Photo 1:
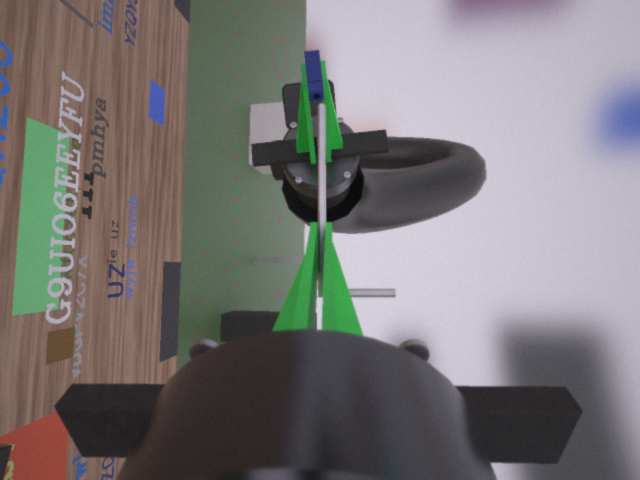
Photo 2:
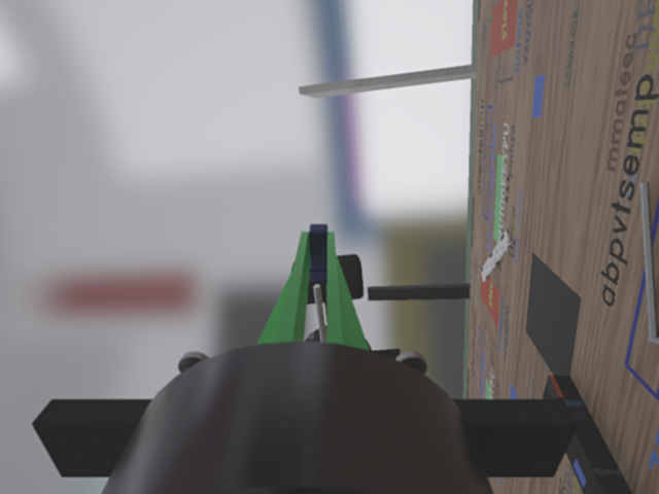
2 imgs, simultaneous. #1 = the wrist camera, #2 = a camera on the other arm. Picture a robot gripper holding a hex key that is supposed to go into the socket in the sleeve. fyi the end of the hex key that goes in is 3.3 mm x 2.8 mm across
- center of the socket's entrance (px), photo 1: (316, 96)
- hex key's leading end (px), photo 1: (321, 105)
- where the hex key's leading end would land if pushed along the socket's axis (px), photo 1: (319, 82)
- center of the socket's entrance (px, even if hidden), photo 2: (319, 276)
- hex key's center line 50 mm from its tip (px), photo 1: (321, 219)
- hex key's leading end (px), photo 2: (316, 286)
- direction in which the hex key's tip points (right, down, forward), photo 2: [-0.10, -0.90, -0.43]
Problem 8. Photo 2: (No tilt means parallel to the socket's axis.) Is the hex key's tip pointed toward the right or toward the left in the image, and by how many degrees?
Toward the left, 5°
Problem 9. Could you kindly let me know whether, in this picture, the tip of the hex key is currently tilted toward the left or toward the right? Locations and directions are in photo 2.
The tip is tilted toward the left.
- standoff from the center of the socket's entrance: 11.5 mm
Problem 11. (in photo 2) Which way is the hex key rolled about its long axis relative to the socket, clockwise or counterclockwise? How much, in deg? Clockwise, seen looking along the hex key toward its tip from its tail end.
Hard to tell from this view: somewhere between 19° clockwise and 29° counterclockwise. A closer look or another angle would help.
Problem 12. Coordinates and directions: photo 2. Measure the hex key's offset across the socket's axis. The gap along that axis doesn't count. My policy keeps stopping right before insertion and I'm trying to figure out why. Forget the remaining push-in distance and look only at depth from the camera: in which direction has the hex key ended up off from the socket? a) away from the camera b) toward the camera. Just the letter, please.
a
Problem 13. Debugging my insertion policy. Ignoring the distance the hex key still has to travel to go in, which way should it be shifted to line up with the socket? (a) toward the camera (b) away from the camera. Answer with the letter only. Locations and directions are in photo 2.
a
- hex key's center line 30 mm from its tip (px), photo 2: (323, 337)
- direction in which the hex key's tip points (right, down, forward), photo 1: [0.00, -0.98, 0.19]
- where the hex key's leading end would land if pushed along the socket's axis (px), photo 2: (316, 265)
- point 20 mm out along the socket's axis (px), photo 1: (320, 134)
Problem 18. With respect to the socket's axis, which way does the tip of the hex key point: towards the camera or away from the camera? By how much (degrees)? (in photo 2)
away, 6°
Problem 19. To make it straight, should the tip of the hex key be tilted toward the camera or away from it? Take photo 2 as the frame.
The tip should be tilted 6° toward the camera.
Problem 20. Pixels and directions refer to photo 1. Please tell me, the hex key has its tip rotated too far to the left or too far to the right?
Too far to the right.
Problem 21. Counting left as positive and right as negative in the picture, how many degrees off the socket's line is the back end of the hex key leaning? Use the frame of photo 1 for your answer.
6°
